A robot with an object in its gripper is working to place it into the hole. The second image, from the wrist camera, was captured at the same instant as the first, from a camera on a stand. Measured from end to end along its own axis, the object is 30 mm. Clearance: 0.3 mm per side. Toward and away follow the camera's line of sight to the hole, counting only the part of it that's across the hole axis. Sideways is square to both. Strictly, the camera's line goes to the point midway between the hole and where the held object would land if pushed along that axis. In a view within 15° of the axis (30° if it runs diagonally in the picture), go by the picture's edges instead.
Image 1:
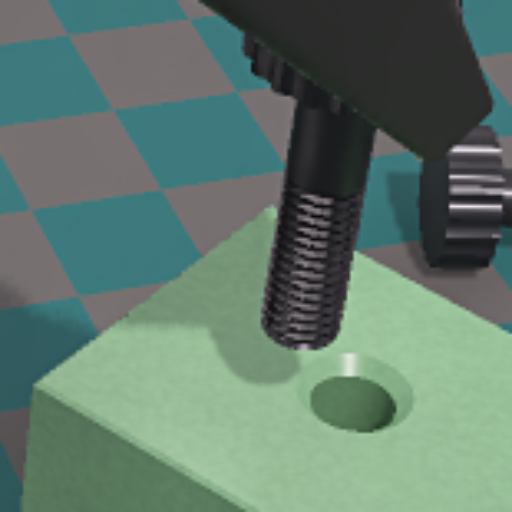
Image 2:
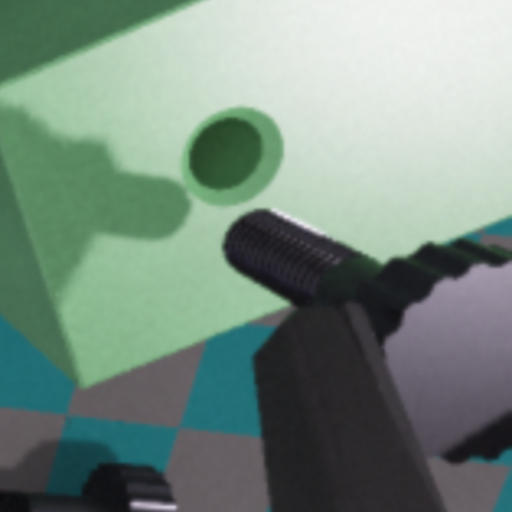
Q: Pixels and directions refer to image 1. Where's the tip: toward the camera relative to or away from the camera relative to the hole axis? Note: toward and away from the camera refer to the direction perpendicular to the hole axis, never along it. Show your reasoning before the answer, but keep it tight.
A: Image 1: tip at (299, 326), hole at (355, 392)
Image 2: tip at (255, 241), hole at (232, 157)
Let g be the gap along the axis, d the offset away from image 1's camera, and s the offset to the right in image 1
s ≈ -4.9 mm
In image 1 it looks 4.0 mm out along the axis: 0.76 g + 0.64 d + 0.01 s = 4.0
In image 2 it looks 5.0 mm out along the axis: 0.51 g - 0.84 d + 0.22 s = 5.0
Solving: g = 7.6 mm, d = -2.6 mm
Answer: Toward
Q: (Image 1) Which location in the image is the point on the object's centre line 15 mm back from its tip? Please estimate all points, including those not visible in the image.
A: (328, 163)
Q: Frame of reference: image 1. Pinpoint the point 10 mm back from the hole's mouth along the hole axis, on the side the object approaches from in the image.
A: (374, 289)
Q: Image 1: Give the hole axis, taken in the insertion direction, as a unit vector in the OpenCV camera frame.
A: [-0.08, 0.76, 0.65]
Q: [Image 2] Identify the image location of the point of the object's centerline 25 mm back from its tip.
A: (442, 341)
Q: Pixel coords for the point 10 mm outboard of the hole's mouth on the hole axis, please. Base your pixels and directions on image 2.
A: (293, 184)
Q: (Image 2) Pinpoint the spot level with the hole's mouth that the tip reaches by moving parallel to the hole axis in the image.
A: (212, 217)
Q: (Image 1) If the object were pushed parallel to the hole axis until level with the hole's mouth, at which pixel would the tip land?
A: (286, 403)
